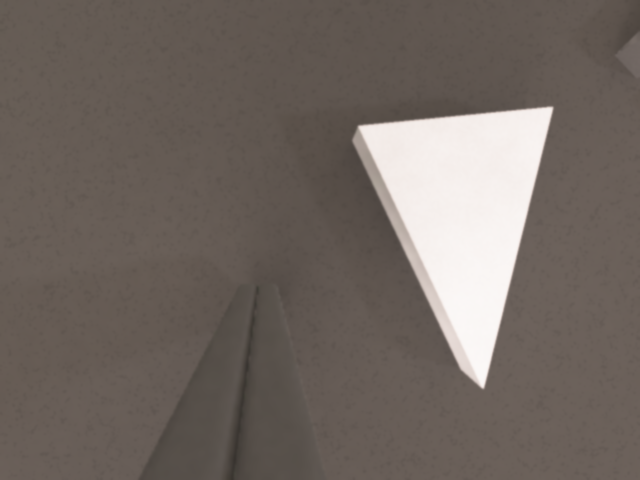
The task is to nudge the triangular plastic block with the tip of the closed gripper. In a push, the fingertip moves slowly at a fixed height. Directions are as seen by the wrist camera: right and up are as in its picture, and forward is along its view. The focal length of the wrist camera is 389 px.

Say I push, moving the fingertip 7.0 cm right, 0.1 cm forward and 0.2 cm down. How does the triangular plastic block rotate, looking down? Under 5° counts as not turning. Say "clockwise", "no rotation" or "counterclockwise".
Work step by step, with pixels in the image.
The push goes from [260, 301] to [502, 307].
In the image, it goes mostly right.
The center of mass is at [454, 209].
The push's line passes below the center of mass.
Pushing right, below the center of mass, turns it counterclockwise.
Answer: counterclockwise

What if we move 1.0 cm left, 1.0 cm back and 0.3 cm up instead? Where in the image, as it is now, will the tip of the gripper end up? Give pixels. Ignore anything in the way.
[218, 297]

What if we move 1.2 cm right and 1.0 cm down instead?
[302, 334]

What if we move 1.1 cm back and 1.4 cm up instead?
[254, 253]
